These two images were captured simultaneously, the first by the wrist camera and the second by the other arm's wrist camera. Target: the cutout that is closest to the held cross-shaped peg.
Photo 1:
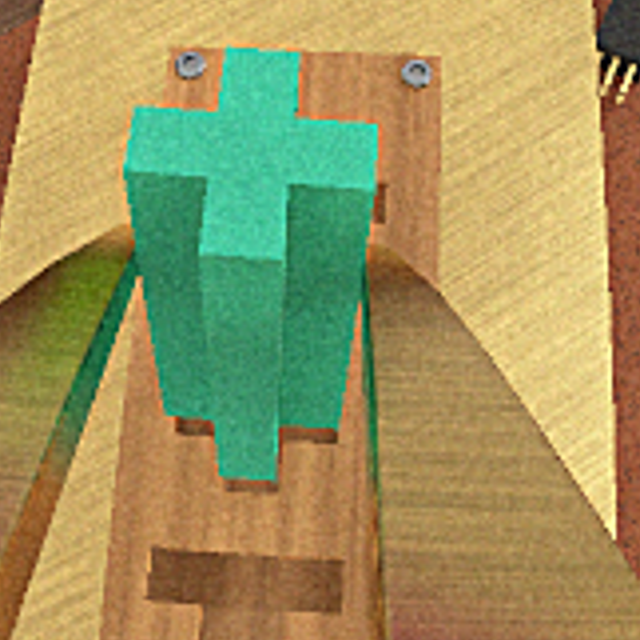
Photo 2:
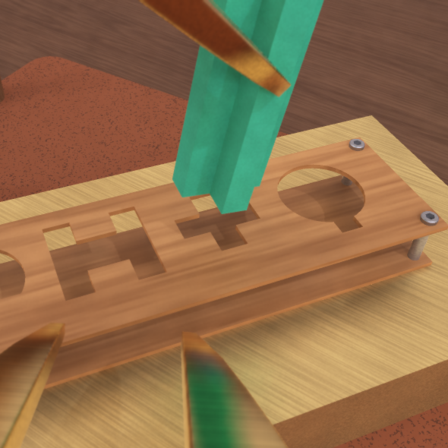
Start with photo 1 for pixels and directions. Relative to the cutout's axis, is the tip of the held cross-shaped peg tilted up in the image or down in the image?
Down
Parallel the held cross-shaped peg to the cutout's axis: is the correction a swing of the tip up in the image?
Yes
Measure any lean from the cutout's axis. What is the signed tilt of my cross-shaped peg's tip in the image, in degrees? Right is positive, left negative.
-4°
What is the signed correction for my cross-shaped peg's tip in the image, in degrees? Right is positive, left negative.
4°
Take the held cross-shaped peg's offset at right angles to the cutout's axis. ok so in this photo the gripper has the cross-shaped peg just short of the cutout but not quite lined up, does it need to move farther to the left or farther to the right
farther to the left
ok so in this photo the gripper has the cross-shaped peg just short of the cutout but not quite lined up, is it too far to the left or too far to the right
too far to the right
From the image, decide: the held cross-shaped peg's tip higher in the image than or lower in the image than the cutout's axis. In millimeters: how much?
Lower, 2.4 mm
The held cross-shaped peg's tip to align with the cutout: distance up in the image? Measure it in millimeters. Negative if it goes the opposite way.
2.4
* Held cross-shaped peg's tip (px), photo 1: (253,397)
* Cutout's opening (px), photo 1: (257,413)
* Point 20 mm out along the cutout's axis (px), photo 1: (248,385)
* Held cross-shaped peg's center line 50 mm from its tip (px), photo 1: (252,265)
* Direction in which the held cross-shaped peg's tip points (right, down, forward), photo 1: [-0.07, 0.63, 0.77]
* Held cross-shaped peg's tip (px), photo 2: (216,182)
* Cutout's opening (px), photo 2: (217,219)
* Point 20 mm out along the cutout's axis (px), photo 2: (220,180)
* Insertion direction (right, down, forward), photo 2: [-0.01, 0.71, 0.70]
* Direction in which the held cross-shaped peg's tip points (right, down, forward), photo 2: [-0.16, 0.69, 0.70]
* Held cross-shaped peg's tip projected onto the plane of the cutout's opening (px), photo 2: (213,222)
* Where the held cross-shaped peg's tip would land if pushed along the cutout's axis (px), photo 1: (262,425)
